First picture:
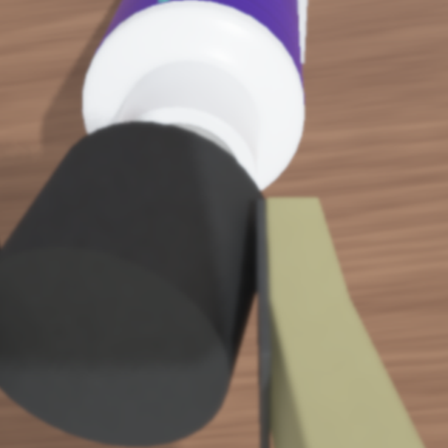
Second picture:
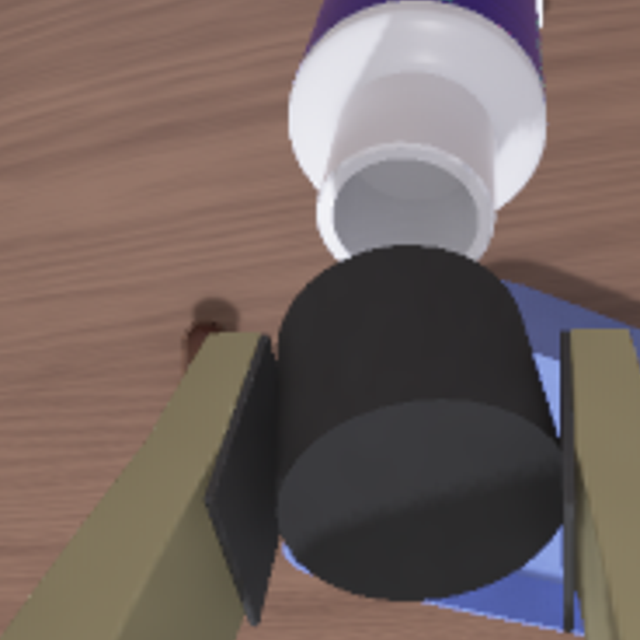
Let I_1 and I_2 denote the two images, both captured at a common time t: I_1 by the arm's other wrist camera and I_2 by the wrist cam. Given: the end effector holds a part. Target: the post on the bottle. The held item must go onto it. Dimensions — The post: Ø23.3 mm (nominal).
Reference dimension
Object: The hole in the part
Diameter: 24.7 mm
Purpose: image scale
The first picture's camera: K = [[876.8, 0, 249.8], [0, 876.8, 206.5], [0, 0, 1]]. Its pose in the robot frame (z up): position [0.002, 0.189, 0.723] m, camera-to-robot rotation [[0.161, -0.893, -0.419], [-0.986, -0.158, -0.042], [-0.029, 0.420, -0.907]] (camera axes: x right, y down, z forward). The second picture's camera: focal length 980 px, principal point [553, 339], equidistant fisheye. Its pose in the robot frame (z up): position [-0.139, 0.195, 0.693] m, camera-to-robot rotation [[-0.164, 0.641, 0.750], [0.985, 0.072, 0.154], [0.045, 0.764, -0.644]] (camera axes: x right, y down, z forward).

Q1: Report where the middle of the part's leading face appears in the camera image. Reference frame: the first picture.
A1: [161, 217]
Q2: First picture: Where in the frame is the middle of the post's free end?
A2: [179, 178]
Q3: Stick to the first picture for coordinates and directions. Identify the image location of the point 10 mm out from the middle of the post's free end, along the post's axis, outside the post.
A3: [172, 213]
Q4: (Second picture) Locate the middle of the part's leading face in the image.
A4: [401, 349]
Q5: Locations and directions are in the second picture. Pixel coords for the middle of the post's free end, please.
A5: [405, 220]
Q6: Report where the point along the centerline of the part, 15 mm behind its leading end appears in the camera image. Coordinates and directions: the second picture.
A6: [414, 437]
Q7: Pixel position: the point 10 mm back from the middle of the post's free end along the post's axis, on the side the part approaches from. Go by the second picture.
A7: [399, 270]
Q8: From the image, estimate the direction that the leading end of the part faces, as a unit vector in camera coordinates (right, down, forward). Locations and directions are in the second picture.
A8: [-0.21, -0.62, 0.76]
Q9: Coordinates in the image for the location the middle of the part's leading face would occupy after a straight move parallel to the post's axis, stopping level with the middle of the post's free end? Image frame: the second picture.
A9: [411, 249]
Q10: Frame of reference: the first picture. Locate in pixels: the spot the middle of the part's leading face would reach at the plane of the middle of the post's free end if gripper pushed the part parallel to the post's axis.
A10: [176, 151]
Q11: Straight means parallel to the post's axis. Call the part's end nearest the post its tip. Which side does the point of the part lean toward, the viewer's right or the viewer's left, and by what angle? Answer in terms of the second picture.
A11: The viewer's left, 8°
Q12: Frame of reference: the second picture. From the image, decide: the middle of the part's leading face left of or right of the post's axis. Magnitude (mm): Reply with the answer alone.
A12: 1.2 mm right
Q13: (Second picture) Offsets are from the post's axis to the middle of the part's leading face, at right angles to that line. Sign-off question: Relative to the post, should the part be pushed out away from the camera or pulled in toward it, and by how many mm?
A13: In toward the camera, 4.6 mm
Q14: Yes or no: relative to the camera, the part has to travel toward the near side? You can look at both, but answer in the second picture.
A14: Yes
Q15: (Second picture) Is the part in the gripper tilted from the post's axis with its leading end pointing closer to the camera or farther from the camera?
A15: farther
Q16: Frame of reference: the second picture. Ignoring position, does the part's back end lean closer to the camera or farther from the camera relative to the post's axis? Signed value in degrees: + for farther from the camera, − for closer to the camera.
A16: -6
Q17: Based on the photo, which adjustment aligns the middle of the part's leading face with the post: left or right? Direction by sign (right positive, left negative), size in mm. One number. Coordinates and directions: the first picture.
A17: +1.4
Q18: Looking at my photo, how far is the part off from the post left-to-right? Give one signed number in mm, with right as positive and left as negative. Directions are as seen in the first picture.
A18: -1.4 mm
